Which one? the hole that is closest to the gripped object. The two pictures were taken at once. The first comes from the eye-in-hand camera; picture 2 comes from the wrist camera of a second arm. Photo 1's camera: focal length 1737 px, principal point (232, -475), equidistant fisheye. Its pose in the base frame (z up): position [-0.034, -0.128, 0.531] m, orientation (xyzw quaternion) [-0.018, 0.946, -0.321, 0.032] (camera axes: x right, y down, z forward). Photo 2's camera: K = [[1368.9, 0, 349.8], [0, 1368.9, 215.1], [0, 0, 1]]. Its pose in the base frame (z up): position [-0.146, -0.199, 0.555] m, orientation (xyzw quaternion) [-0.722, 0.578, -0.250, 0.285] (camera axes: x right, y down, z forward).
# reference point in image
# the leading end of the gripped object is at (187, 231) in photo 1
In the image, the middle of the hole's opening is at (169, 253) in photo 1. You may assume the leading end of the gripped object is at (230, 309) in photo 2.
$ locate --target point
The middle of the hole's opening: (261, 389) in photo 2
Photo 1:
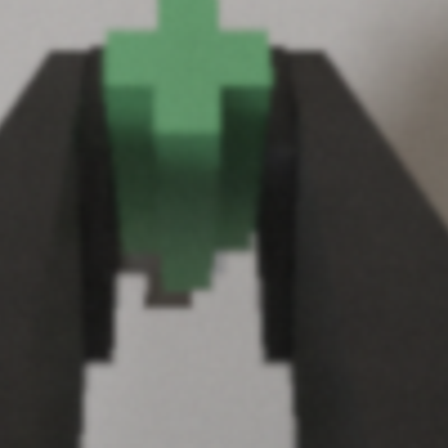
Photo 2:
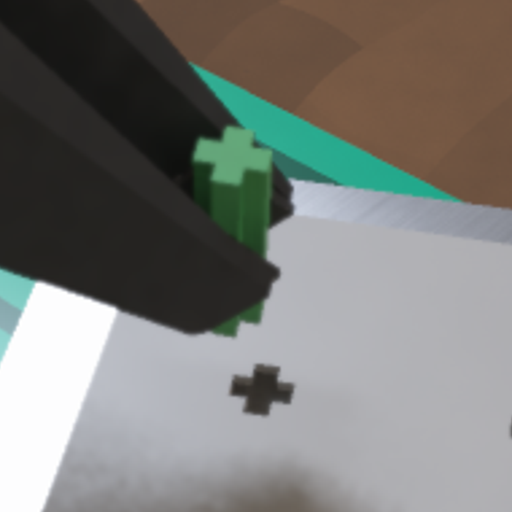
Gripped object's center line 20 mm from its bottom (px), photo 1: (187, 138)
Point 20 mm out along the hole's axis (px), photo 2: (259, 306)
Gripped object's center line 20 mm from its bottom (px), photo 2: (231, 221)
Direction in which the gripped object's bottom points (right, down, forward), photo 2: [-0.08, 0.64, 0.76]
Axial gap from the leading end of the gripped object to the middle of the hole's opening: 0.022 m
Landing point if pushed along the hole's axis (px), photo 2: (234, 402)
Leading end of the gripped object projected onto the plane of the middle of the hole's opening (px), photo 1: (206, 293)

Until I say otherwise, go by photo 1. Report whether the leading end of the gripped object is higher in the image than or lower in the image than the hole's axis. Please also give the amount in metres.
0.004 m lower

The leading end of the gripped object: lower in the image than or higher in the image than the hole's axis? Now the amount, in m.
0.004 m lower

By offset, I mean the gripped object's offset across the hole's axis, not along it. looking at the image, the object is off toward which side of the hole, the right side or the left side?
the right side

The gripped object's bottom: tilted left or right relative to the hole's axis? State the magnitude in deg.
4 deg left

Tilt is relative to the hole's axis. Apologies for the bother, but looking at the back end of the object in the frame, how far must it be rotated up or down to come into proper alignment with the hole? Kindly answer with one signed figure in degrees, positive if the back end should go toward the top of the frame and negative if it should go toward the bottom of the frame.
-3°

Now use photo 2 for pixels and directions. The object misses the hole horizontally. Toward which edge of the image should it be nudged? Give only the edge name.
right

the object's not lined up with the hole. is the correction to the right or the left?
to the right
